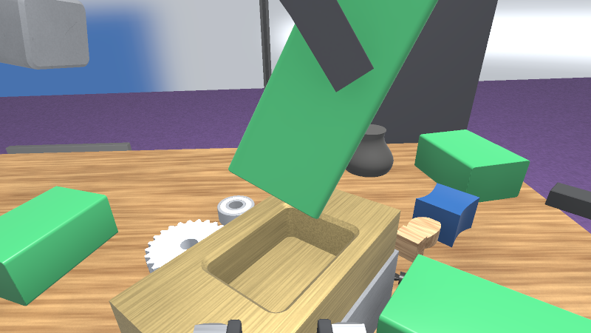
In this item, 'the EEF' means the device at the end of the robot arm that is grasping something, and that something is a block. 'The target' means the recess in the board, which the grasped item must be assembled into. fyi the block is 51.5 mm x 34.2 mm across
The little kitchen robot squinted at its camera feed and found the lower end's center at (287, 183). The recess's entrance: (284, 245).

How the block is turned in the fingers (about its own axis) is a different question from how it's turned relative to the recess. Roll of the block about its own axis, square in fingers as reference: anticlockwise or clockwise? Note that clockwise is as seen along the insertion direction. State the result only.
clockwise
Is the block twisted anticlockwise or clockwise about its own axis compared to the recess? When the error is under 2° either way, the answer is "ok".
anticlockwise
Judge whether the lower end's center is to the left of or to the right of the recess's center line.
right
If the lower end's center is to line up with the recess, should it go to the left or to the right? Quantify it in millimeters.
left, 1.9 mm
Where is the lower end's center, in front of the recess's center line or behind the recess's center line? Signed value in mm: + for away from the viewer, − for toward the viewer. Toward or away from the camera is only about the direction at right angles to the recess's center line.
8.0
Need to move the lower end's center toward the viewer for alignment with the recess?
yes
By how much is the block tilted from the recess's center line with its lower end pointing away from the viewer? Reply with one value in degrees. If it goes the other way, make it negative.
-15
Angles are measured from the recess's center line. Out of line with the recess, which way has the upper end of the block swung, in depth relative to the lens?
Away from the lens
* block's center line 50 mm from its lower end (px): (348, 63)
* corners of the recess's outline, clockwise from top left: (202, 264), (288, 202), (358, 229), (277, 312)
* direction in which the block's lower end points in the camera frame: [-0.44, 0.87, 0.22]
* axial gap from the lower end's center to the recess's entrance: 24.4 mm
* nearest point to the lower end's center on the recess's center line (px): (282, 194)
